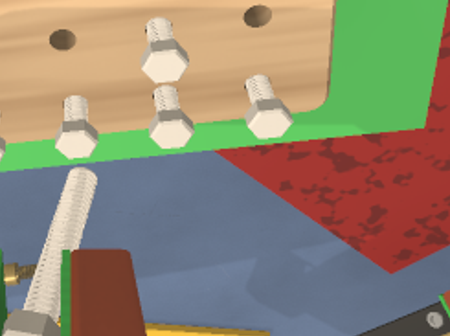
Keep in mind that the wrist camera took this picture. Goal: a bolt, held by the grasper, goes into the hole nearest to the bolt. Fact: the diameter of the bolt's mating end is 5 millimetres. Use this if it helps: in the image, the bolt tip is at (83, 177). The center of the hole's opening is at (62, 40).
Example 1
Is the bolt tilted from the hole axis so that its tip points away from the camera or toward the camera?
Away
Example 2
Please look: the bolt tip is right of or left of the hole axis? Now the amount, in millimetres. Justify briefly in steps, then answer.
Tip at (83, 177), hole at (62, 40)
Gap along the axis ≈ 36.2 mm
Pushed straight in, it lands at (78, 38)
Its miss has a component of 16.1 px right
Scale that way ≈ 4.94 px/mm
Offset = 16.1 / 4.94 = 3.3 mm
So: 3.3 mm right
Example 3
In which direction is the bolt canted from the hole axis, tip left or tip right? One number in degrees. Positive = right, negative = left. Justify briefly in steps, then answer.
Tip at (83, 177)
20 mm back along its center line: (51, 277)
If it were straight, that would be at (86, 287)
The difference has a component of 34.8 px left
At about 7.11 px/mm, that's 34.8 / 7.11 = 4.9 mm
Its rear end leans asin(4.9 / 20) = 14° that way, so its tip points right
So: 14
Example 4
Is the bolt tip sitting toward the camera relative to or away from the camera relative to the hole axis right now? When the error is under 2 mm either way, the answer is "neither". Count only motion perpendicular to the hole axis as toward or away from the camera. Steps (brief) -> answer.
Tip at (83, 177), hole at (62, 40)
Gap along the axis ≈ 36.2 mm
Pushed straight in, it lands at (78, 38)
Its miss has a component of 1.5 px toward the camera
Scale that way ≈ 3.86 px/mm
Offset = 1.5 / 3.86 = 0.4 mm
So: neither
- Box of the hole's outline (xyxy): [49, 29, 76, 50]
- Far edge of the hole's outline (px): (63, 50)
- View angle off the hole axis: 39°
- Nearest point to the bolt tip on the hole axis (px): (63, 179)
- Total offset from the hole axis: 3.3 mm
